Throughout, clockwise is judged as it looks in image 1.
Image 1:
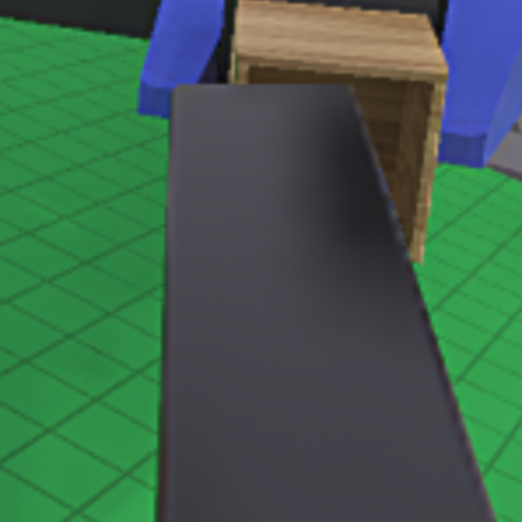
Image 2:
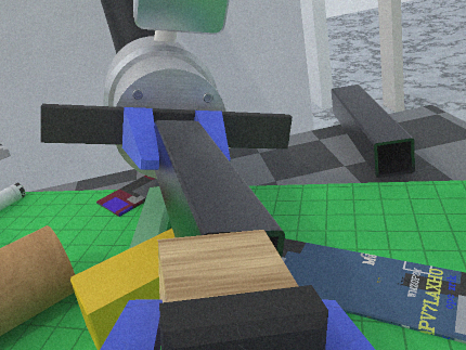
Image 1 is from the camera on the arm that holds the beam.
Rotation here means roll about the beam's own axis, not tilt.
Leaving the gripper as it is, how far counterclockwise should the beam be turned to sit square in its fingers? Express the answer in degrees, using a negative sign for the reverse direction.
0
